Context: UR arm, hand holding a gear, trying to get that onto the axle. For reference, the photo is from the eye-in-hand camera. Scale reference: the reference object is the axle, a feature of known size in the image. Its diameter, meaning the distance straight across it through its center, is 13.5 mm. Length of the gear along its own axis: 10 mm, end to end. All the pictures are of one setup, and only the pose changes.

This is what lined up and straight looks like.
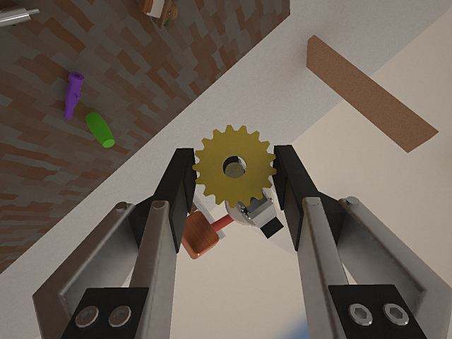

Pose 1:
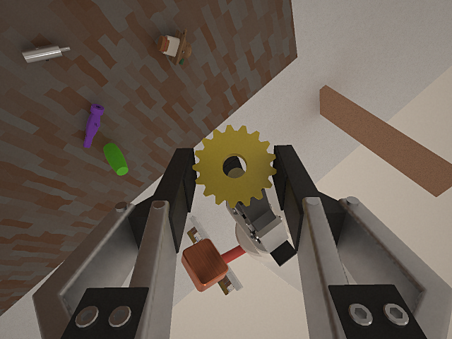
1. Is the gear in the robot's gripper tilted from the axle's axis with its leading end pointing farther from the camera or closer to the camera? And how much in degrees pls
farther, 12°
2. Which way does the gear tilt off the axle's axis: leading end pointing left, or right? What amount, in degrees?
left, 1°
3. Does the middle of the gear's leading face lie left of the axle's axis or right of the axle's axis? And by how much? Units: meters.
0.000 m

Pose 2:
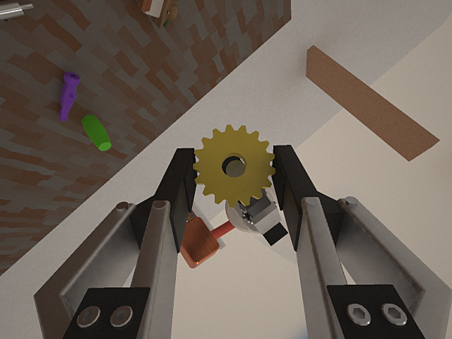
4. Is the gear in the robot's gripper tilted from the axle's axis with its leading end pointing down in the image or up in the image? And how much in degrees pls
0°
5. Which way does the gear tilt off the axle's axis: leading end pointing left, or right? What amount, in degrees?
left, 2°
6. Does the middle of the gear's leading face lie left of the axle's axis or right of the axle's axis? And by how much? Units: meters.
left, 0.002 m

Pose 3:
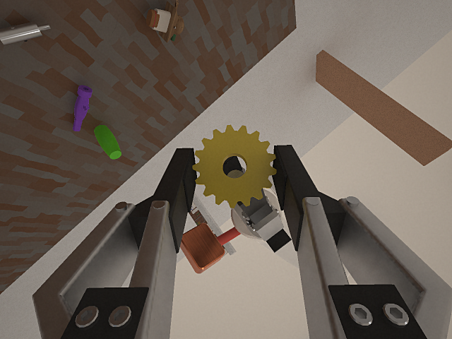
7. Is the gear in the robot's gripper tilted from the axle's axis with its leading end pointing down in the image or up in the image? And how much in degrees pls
up, 3°
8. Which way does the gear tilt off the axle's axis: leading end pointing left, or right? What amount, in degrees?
left, 2°
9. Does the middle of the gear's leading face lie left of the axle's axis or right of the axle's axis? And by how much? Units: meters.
0.000 m

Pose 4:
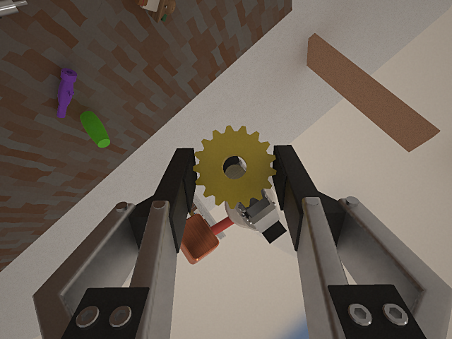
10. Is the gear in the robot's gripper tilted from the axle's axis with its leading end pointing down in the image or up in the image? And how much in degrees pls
up, 3°
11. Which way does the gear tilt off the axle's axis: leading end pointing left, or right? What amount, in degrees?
right, 2°
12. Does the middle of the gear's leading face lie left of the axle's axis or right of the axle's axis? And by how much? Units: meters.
0.000 m
